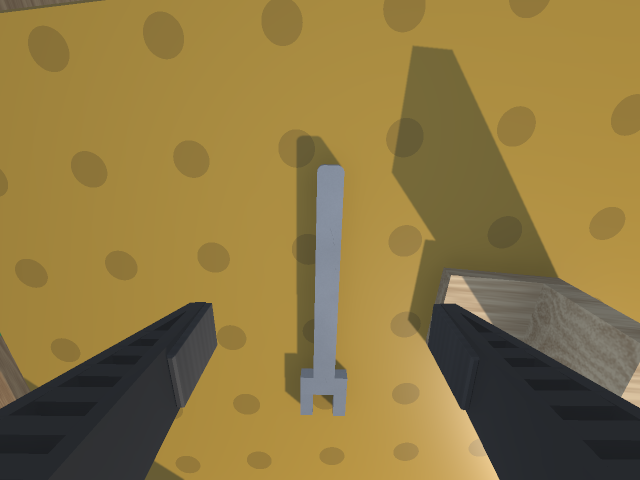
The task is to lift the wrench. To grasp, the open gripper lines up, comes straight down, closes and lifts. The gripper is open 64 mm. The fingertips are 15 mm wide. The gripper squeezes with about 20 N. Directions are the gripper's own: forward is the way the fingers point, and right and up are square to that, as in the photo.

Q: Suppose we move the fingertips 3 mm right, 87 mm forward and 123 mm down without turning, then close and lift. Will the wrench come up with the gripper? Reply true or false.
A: true

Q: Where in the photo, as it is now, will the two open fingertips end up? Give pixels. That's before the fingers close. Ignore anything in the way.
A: (281, 399) and (370, 400)

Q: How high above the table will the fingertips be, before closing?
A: 5 mm
